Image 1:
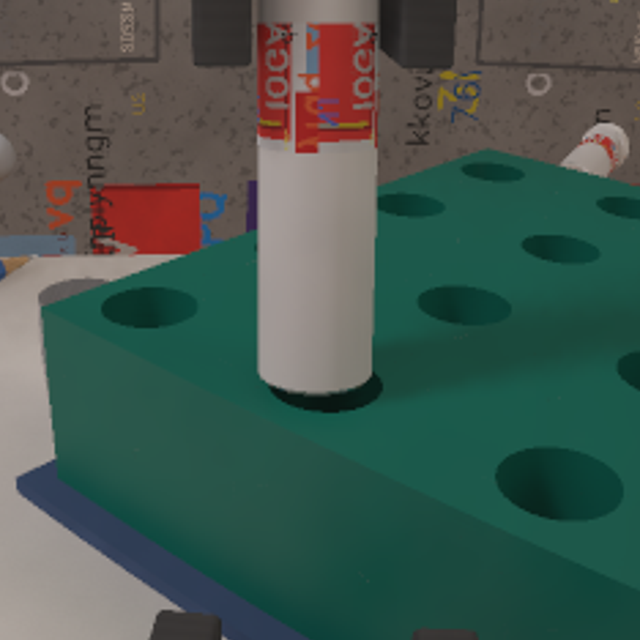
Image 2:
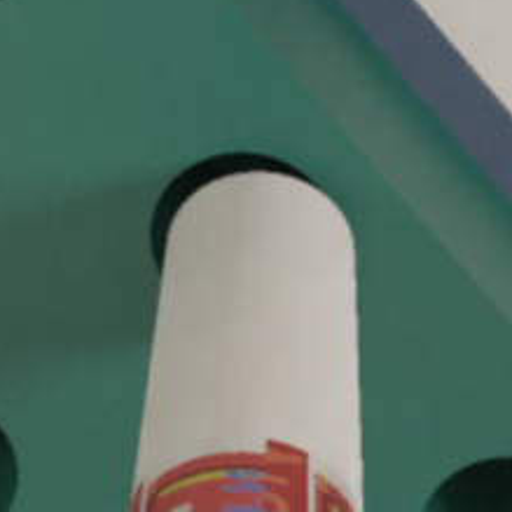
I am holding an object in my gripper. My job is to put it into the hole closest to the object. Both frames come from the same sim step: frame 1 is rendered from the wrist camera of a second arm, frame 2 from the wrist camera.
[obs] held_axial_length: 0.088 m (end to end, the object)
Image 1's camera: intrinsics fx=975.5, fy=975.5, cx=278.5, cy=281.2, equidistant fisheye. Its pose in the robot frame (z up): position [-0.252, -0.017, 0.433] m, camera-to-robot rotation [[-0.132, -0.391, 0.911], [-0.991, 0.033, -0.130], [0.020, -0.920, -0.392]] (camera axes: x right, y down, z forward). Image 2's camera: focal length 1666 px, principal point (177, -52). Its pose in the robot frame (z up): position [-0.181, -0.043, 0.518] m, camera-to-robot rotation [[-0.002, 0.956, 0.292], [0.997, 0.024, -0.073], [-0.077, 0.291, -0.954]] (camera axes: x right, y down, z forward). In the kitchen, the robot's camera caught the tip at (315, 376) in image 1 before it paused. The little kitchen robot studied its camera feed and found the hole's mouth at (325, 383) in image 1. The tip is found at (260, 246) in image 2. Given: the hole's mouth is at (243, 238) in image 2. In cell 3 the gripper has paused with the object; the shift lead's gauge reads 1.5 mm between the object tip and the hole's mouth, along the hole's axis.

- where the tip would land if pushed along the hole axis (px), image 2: (261, 240)
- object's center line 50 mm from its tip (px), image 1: (317, 109)
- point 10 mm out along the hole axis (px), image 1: (327, 336)
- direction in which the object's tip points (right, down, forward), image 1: [0.00, 0.97, 0.26]

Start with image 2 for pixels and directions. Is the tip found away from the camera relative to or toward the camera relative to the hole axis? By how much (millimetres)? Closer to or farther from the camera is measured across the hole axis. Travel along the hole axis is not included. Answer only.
away, 0.1 mm

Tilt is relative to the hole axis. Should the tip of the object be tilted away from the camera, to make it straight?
Yes

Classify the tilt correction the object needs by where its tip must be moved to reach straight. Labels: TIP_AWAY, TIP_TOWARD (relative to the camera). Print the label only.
TIP_AWAY
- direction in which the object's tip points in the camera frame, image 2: [0.08, -0.42, 0.90]
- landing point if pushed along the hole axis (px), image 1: (314, 383)
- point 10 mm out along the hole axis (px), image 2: (239, 280)

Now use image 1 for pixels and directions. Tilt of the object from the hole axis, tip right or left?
right

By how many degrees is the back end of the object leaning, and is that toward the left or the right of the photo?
2°, toward the left.
